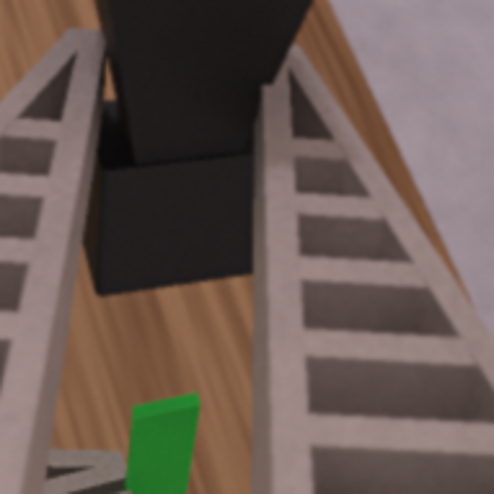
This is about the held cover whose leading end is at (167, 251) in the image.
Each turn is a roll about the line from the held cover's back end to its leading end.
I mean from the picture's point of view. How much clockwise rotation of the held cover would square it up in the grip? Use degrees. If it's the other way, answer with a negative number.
16
